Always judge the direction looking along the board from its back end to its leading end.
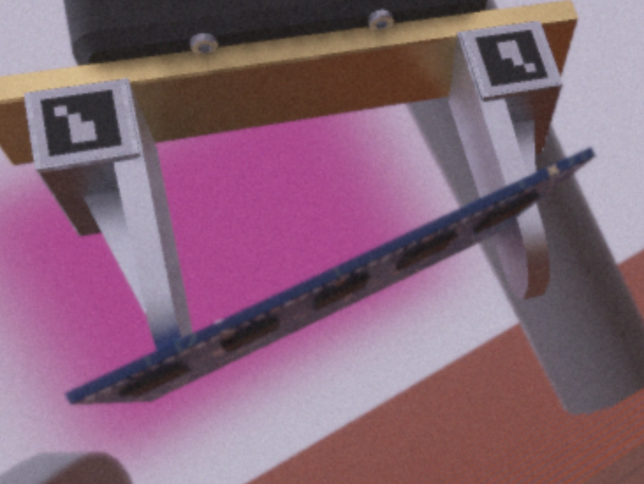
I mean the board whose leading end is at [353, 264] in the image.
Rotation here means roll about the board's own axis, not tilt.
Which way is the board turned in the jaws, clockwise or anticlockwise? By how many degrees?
Clockwise, 14°
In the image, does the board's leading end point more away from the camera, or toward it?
Toward
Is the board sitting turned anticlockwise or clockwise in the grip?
Clockwise
